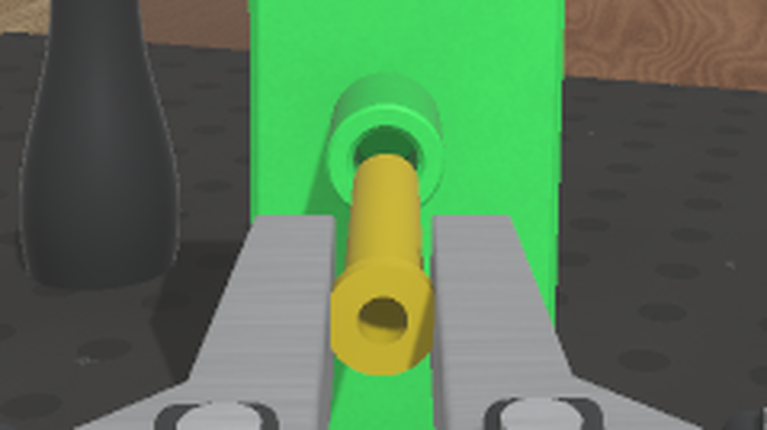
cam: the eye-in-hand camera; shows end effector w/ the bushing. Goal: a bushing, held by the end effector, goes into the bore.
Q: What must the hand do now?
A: It's lined up and straight, so guide it straight in.

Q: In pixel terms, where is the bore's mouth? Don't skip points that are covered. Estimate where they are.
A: (385, 163)

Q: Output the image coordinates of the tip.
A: (385, 185)

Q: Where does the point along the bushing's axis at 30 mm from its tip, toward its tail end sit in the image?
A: (383, 302)

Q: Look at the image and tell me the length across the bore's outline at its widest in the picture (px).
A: 65 px

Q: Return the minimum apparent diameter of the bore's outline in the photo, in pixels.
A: 62 px

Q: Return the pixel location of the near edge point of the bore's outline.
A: (385, 131)

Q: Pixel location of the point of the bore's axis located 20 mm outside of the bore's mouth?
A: (385, 228)

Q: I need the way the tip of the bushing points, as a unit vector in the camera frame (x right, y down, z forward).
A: [-0.08, -0.17, 0.98]

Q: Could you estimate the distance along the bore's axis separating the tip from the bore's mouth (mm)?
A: 7.6 mm

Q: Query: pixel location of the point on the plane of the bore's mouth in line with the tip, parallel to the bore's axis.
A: (385, 163)

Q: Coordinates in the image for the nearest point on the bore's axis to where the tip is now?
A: (385, 185)

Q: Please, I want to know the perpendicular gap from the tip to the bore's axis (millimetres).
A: 0.0 mm
